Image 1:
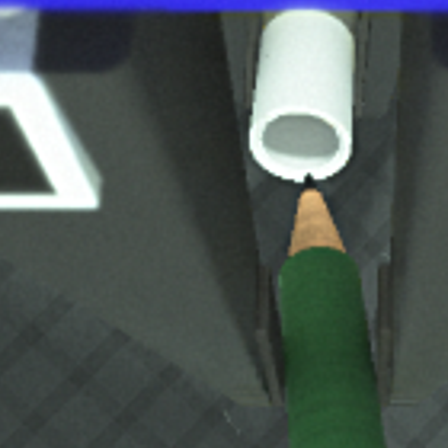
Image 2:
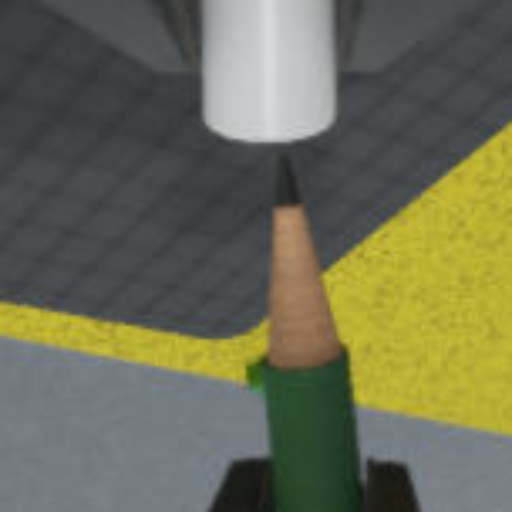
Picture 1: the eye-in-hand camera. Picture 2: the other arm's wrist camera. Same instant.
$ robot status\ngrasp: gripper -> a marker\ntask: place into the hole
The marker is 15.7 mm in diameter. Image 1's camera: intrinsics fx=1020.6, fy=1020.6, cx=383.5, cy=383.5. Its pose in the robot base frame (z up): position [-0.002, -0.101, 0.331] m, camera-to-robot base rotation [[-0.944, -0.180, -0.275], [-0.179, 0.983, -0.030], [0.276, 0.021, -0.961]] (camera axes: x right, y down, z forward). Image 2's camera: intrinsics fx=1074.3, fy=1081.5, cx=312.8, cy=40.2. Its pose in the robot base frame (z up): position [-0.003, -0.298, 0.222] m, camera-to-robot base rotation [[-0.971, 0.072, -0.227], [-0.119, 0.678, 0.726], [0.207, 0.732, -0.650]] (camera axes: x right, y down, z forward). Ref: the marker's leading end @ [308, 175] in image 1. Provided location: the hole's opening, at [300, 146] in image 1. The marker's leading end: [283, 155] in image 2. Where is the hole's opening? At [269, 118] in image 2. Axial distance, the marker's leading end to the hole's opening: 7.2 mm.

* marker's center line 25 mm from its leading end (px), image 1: [316, 246]
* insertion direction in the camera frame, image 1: [0.02, -0.85, 0.53]
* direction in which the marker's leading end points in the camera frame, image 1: [-0.11, -0.71, 0.70]
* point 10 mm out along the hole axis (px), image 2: [270, 172]
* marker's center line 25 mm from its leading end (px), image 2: [298, 297]
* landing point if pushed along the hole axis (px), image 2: [282, 115]
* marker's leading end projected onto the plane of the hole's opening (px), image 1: [310, 151]
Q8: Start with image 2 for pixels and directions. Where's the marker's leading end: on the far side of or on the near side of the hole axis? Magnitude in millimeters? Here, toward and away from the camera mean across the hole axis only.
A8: 1.1 mm to the far side
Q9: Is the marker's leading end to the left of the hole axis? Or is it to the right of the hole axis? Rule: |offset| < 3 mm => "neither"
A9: neither
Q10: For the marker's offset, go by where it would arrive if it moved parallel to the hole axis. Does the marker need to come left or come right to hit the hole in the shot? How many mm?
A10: Left, 2.3 mm
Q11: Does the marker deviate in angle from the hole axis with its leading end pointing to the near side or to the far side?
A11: far side
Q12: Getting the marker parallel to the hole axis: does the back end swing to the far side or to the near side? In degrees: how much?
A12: 14° to the far side
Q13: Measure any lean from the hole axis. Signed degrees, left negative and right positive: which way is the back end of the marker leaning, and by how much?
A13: +6°
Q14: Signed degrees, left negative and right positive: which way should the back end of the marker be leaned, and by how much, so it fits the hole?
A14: -6°
